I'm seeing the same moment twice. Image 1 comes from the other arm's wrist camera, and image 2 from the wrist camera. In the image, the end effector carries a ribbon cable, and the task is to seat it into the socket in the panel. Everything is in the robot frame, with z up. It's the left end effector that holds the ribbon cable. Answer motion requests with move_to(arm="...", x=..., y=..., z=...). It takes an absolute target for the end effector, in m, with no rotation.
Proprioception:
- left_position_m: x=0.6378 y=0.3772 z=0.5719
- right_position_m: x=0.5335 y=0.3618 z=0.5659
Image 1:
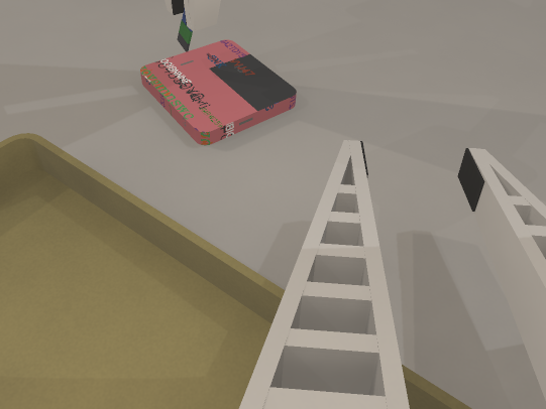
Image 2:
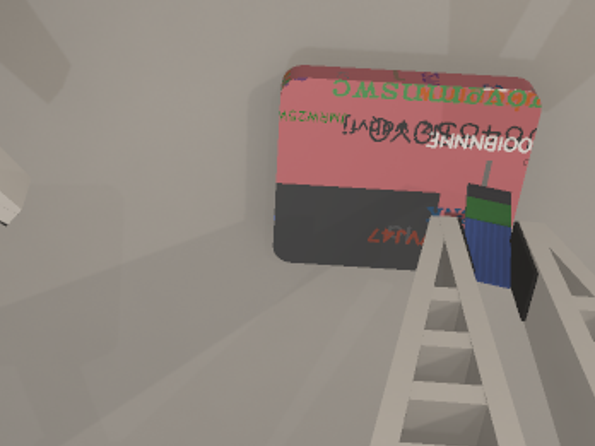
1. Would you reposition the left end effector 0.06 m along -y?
move_to(arm="left", x=0.6378, y=0.3172, z=0.5719)
